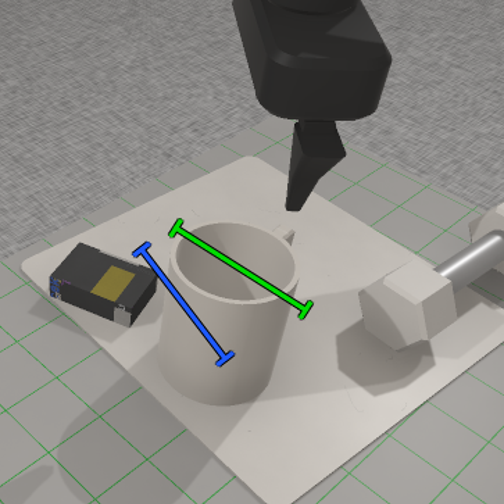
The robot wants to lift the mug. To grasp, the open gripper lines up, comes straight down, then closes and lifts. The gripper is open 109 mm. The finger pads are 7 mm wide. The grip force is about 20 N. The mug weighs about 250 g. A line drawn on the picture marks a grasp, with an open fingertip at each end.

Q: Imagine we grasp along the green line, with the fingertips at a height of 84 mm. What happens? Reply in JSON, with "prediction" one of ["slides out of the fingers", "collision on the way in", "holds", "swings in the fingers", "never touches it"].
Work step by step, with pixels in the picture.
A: Open fingertips: [175, 228] and [305, 310]
Way in: clear.
The fingers overlap it by 14 mm from their tips.
Width at the pads: 80 mm
Once gripped, the pads press on it about 10° from head-on.
Weight: about 250 g
Center of mass: [227, 316], 5 mm horizontally from the middle of where it's gripped
The pads can hold that.
Answer: {"prediction": "holds"}
